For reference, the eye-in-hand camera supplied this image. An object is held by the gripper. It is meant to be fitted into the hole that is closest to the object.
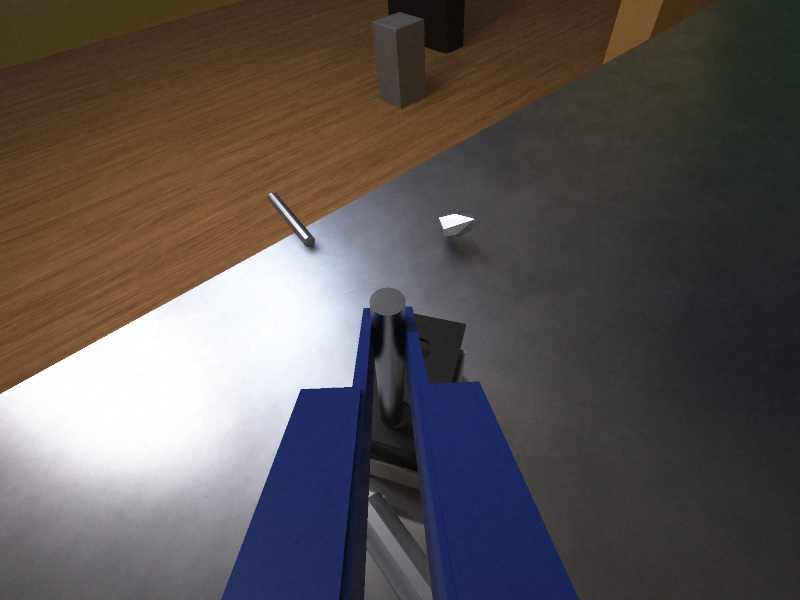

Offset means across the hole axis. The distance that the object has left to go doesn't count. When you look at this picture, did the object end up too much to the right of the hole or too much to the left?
left
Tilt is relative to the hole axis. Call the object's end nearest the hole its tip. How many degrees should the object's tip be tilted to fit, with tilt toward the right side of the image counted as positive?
4°
